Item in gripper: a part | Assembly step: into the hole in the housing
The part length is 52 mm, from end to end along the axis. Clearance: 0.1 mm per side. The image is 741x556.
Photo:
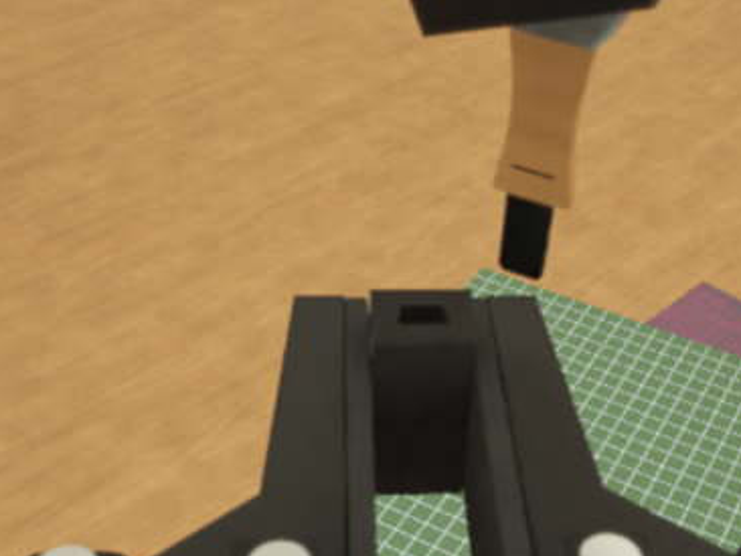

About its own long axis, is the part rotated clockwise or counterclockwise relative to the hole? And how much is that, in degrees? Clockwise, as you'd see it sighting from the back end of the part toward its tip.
28° clockwise
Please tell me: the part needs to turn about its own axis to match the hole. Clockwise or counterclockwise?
Counterclockwise
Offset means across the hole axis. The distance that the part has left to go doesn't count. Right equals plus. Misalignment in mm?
8.9 mm
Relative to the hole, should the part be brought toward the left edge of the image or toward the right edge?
It should be brought toward the left edge.
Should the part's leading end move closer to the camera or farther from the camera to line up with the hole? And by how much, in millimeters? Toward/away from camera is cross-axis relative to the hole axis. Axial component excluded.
5.3 mm closer
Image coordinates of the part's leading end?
(522, 269)
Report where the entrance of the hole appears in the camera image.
(423, 313)
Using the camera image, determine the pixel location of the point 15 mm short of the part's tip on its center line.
(541, 137)
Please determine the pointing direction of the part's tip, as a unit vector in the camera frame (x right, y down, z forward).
[-0.06, 0.72, 0.69]
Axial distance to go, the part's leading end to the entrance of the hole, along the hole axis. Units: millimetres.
2.0 mm
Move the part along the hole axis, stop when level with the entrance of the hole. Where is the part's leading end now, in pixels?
(520, 286)
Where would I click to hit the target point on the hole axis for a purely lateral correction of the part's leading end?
(424, 297)
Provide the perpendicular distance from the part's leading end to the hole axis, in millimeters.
10.4
